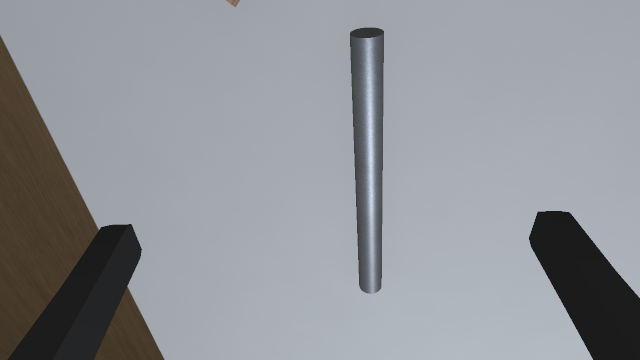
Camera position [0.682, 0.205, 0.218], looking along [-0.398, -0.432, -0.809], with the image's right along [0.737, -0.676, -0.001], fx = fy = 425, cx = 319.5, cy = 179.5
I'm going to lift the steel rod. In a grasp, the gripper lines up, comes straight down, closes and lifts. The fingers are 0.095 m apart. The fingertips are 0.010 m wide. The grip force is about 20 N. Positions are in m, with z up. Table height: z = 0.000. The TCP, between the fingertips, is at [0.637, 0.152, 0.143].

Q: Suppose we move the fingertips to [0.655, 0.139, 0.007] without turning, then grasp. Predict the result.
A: It swings in the fingers, since they grip too far from its center of mass.
